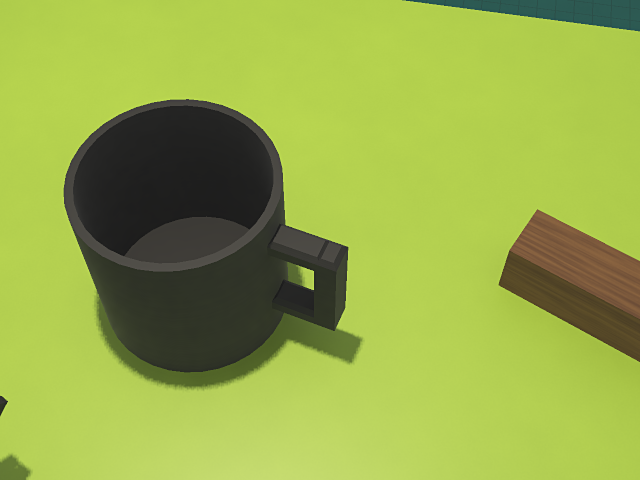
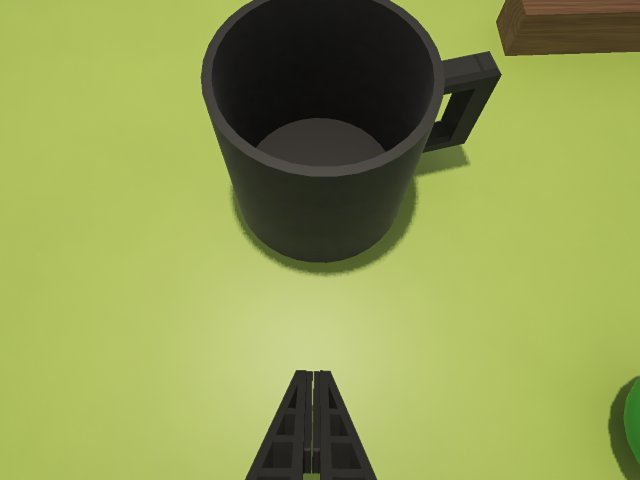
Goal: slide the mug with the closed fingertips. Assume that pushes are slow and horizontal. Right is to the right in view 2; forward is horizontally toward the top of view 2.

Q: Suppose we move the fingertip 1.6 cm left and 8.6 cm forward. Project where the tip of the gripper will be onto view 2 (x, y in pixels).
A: (273, 151)

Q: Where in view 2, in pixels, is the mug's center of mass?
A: (333, 145)

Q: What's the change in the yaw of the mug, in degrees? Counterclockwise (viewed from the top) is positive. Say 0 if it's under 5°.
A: -21

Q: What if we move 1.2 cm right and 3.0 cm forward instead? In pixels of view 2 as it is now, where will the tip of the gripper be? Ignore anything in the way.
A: (349, 290)
